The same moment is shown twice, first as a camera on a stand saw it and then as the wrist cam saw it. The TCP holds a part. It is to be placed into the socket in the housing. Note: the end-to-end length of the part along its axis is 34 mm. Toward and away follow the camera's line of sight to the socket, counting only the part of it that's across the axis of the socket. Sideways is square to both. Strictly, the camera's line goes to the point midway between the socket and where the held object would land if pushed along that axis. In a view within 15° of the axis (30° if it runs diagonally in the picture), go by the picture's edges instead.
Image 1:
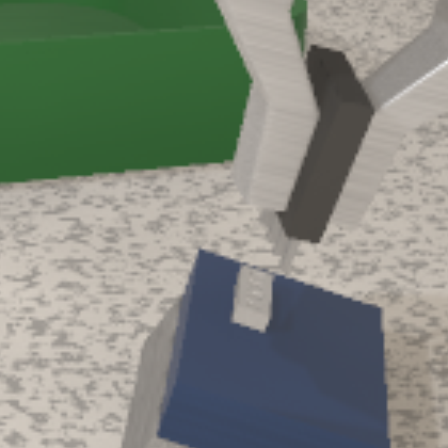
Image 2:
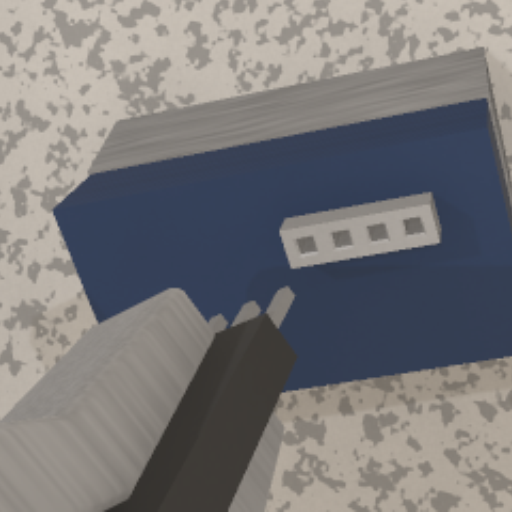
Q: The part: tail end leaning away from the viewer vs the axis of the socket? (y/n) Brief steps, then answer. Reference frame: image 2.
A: Leading end at [235, 313]
20 mm back along its center line: [141, 469]
If it were straight, that would be at [162, 463]
The difference has a component of 14.0 px away from the viewer
At about 8.4 px/mm, that's 14.0 / 8.4 = 1.7 mm
Its tail end leans asin(1.7 / 20) = 5° that way, so its leading end points toward the viewer
Final answer: Yes
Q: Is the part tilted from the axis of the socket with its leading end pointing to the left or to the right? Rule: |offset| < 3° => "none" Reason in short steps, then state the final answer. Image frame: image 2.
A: Leading end at [235, 313]
20 mm back along its center line: [141, 469]
If it were straight, that would be at [162, 463]
The difference has a component of 17.6 px to the left
At about 10.92 px/mm, that's 17.6 / 10.92 = 1.6 mm
Its tail end leans asin(1.6 / 20) = 5° that way, so its leading end points to the right
Final answer: Right
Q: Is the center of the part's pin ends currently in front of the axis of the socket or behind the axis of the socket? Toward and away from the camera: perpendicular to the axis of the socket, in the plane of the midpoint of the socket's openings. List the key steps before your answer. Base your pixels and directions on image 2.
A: Image 2: leading end at [235, 313], socket at [359, 237]
Image 1: leading end at [273, 246], socket at [255, 289]
Let g be the gap along the axis, d the offset away from image 2's camera, and s the offset to the right in image 2
s ≈ -11.1 mm
In image 2 it looks 12.0 mm out along the axis: 0.57 g + 0.82 d + 0.08 s = 12.0
In image 1 it looks 8.1 mm out along the axis: 0.94 g - 0.17 d + 0.3 s = 8.1
Solving: g = 13.3 mm, d = 6.5 mm
Final answer: Behind
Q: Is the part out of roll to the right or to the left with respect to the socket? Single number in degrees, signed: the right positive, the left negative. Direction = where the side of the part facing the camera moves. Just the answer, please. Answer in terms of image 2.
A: -17
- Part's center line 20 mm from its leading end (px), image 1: [314, 146]
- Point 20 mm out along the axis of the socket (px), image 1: [292, 190]
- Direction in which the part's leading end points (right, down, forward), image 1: [-0.31, 0.82, 0.48]
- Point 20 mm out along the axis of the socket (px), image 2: [328, 343]
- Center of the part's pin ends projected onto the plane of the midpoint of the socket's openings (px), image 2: [268, 247]
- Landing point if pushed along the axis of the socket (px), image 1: [248, 314]
